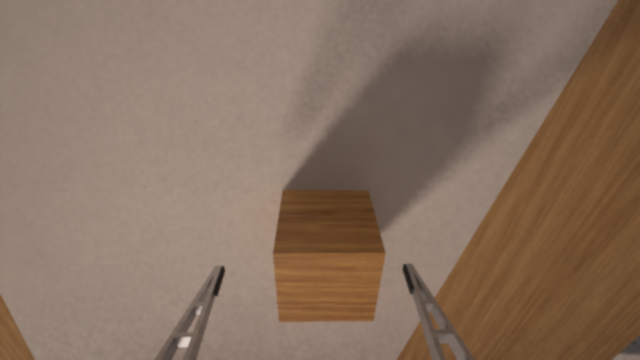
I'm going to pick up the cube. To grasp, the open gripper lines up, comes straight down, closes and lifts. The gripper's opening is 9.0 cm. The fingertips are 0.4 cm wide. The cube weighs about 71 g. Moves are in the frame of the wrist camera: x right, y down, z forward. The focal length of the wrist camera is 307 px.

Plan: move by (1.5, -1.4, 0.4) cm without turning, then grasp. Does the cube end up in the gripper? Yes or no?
Yes

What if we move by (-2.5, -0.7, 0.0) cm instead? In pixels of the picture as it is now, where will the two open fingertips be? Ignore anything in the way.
(174, 253) and (352, 252)

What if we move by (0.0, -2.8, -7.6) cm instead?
(132, 245) and (481, 242)

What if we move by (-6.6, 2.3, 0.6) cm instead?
(101, 308) and (274, 306)

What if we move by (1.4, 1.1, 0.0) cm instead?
(252, 290) and (429, 288)

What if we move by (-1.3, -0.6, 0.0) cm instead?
(198, 256) and (376, 255)
